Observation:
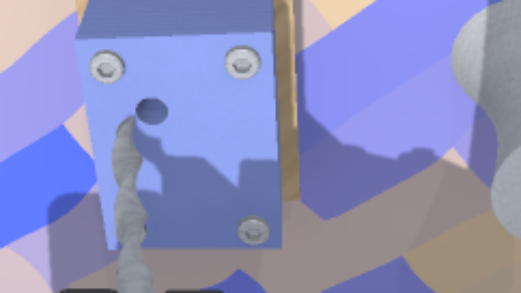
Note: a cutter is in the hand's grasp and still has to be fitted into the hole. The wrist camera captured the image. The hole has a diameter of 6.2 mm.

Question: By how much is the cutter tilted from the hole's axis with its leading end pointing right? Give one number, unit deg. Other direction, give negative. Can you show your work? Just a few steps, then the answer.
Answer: Leading end at (125, 127)
30 mm back along its center line: (132, 239)
If it were straight, that would be at (101, 229)
The difference has a component of 32.4 px right
At about 6.04 px/mm, that's 32.4 / 6.04 = 5.4 mm
Its back end leans asin(5.4 / 30) = 10° that way, so its leading end points left
Answer: -10

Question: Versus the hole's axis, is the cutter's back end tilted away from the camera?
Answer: yes

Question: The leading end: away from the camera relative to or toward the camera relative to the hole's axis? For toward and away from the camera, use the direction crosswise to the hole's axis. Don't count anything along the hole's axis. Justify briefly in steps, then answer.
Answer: Leading end at (125, 127), hole at (152, 111)
Gap along the axis ≈ 1.3 mm
Pushed straight in, it lands at (126, 123)
Its miss has a component of 17.4 px away from the camera
Scale that way ≈ 4.35 px/mm
Offset = 17.4 / 4.35 = 4.0 mm
Answer: away

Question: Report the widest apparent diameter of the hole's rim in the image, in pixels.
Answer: 33 px

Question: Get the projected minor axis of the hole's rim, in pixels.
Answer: 27 px

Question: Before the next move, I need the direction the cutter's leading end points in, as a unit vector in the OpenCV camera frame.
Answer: [-0.05, -0.58, 0.81]

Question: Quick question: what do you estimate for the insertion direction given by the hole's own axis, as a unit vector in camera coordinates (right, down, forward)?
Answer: [0.12, -0.52, 0.85]

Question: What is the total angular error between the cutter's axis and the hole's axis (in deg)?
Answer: 11°

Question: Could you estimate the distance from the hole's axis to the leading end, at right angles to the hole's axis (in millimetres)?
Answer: 5.9 mm
